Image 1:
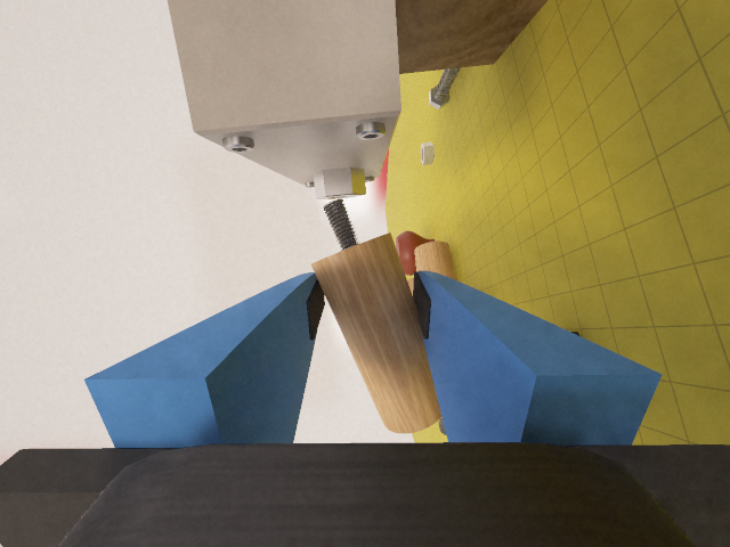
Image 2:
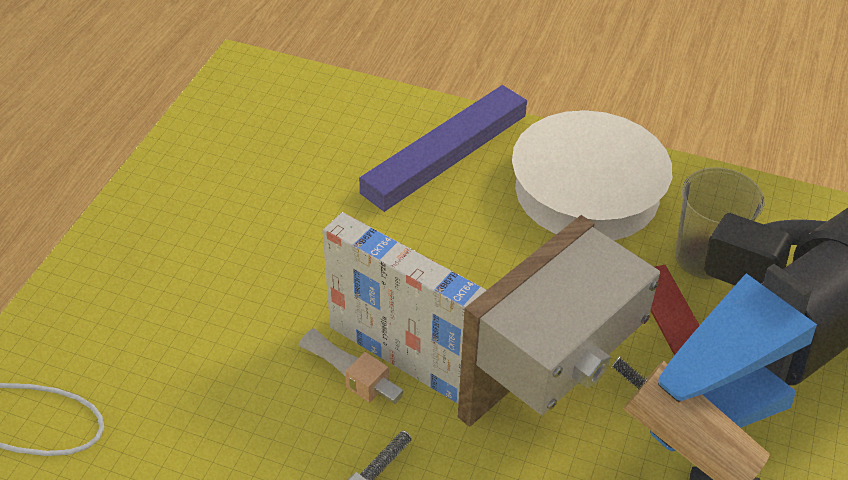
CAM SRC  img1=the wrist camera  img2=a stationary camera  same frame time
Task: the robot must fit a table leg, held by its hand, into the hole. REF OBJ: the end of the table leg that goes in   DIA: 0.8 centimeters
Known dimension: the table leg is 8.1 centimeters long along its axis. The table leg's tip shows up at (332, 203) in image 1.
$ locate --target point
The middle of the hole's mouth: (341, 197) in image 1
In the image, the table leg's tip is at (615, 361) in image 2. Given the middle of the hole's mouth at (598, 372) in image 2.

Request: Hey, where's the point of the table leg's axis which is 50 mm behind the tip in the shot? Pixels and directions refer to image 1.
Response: (384, 332)

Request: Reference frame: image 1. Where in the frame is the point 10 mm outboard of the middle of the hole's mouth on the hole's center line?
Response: (344, 223)

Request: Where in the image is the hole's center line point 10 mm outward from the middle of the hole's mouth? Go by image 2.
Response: (615, 384)

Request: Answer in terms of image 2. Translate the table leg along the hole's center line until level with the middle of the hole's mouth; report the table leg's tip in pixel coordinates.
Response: (611, 358)

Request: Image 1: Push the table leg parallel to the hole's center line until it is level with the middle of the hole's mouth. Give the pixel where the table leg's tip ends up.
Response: (331, 196)

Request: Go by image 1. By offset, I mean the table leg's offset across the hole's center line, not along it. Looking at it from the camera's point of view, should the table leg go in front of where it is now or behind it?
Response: behind

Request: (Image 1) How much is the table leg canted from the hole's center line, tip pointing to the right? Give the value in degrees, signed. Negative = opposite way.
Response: -16

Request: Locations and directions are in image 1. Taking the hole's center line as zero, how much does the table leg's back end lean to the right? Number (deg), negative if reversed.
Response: 16

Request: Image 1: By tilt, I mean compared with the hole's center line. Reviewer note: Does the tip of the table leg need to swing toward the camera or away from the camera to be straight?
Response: The tip needs to swing 8° toward the camera.

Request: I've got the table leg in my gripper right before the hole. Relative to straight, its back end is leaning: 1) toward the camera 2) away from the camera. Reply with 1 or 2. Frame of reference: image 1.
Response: 1

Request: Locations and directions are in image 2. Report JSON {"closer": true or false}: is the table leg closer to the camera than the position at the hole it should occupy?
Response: {"closer": false}

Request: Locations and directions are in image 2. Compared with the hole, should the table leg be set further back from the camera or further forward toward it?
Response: Further forward
